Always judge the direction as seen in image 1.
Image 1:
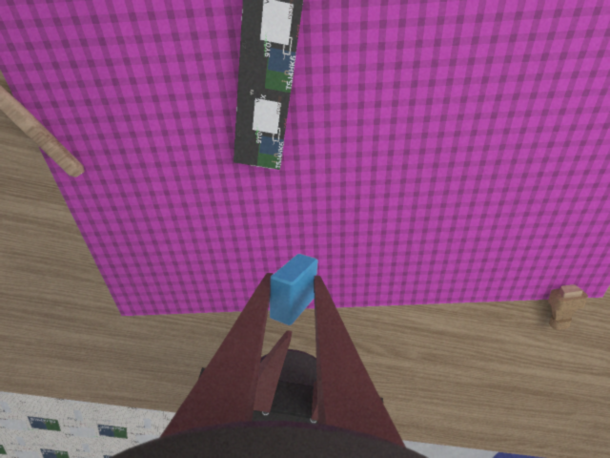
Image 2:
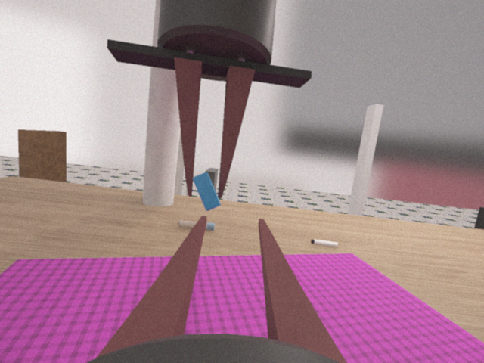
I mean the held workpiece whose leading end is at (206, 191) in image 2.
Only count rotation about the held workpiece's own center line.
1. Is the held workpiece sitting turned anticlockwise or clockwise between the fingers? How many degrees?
clockwise, 27 degrees
